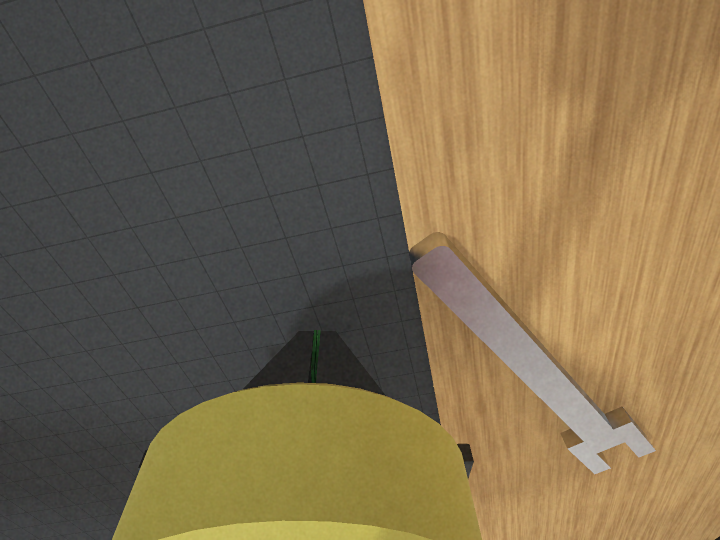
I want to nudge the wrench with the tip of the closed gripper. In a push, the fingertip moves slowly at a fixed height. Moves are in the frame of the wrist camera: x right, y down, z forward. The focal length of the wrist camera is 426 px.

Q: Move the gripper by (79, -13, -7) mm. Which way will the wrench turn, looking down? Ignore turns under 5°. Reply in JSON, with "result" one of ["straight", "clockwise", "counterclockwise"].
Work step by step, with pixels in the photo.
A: The push goes from (318, 342) to (545, 307).
In the photo, it goes mostly right.
The center of mass is at (552, 383).
The push's line passes above the center of mass.
Pushing right, above the center of mass, turns it clockwise.
Answer: {"result": "clockwise"}
